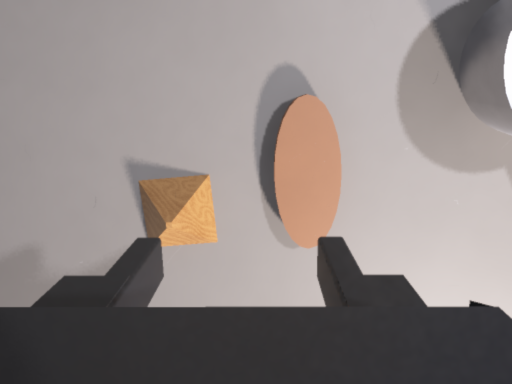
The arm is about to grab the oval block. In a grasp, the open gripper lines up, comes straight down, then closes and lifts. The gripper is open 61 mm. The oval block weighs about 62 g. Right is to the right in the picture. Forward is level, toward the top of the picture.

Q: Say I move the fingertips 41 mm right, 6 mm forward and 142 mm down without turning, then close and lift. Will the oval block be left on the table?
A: No

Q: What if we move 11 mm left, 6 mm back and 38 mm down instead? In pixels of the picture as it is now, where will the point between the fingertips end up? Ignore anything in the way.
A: (221, 236)

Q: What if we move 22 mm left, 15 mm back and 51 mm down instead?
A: (204, 243)

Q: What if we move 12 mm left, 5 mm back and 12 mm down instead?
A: (213, 257)

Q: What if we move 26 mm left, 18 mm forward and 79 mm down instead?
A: (202, 172)
